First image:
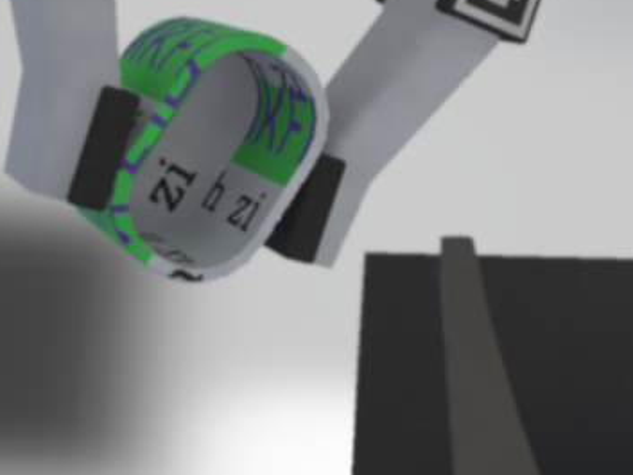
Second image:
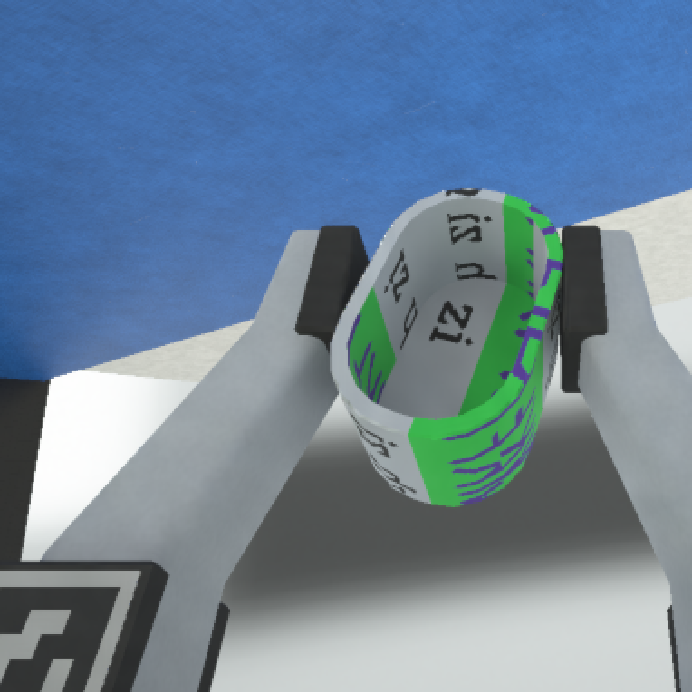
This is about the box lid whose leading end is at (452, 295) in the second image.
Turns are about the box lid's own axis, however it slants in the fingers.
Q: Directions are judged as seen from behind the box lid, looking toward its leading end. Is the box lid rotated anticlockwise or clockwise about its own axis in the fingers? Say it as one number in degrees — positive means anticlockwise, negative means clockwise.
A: 16
